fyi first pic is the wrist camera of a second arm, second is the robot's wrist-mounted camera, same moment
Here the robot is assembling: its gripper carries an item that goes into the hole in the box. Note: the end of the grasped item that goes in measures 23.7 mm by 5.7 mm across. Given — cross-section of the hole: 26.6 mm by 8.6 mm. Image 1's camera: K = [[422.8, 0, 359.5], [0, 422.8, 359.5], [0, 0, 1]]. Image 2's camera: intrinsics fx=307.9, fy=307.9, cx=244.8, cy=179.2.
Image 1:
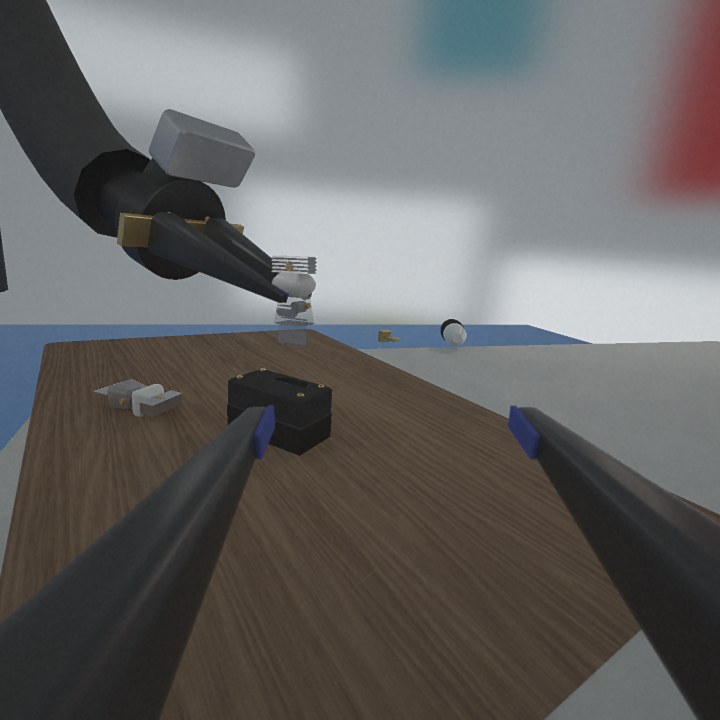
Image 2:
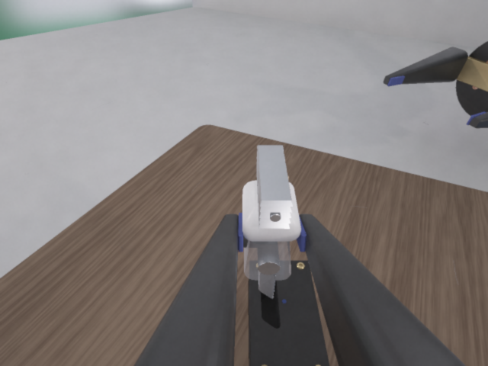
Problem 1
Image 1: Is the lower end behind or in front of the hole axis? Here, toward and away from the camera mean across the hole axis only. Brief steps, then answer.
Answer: Image 1: lower end at (294, 344), hole at (292, 381)
Image 2: lower end at (264, 274), hole at (269, 301)
Let g be the gap along the axis, d the offset away from image 1's camera, and s the offset to the right in image 1
s ≈ 0.6 mm
In image 1 it looks 24.9 mm out along the axis: 0.94 g + 0.33 d = 24.9
In image 2 it looks 10.9 mm out along the axis: 0.52 g - 0.62 d + 0.59 s = 10.9
Solving: g = 25.1 mm, d = 4.0 mm
Final answer: behind
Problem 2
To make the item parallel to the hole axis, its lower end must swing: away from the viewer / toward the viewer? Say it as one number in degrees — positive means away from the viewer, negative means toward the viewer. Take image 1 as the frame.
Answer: +2
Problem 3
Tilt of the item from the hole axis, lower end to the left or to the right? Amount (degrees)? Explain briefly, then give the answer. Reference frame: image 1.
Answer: Lower end at (294, 344)
50 mm back along its center line: (294, 268)
If it were straight, that would be at (297, 269)
The difference has a component of 3.4 px to the left
At about 1.58 px/mm, that's 3.4 / 1.58 = 2.2 mm
Its upper end leans asin(2.2 / 50) = 3° that way, so its lower end points to the right
Final answer: right, 3°
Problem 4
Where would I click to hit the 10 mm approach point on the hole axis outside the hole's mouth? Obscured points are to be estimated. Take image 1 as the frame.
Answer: (293, 367)
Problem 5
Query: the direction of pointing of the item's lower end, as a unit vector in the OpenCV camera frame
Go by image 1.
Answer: [-0.03, 0.97, 0.25]
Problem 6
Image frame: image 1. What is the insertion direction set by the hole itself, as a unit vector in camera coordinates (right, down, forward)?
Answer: [-0.07, 0.96, 0.27]
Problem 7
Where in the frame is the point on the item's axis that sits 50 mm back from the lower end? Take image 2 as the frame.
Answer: (271, 188)
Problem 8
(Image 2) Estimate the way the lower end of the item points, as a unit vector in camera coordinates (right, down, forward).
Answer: [0.00, 0.76, 0.65]
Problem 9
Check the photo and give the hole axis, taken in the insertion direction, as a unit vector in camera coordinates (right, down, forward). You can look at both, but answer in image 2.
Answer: [0.00, 0.79, 0.61]
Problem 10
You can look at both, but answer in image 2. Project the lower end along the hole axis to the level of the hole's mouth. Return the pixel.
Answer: (262, 305)
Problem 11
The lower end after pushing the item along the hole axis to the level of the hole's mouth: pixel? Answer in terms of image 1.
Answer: (293, 379)
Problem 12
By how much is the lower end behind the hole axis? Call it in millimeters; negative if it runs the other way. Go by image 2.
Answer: -2.4
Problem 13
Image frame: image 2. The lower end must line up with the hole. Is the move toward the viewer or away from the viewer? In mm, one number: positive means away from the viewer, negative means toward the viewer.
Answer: +2.4
